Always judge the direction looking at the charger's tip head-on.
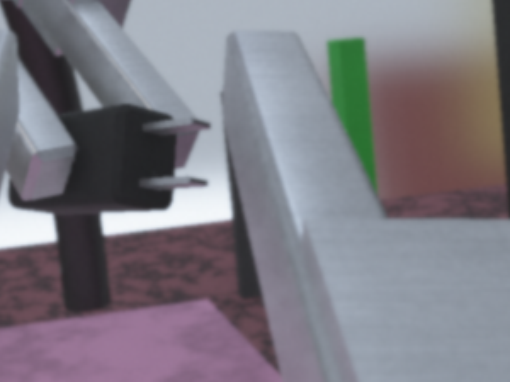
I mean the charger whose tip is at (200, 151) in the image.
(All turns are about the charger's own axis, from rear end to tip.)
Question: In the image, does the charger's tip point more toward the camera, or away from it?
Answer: Toward
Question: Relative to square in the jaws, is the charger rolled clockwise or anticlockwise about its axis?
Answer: Clockwise
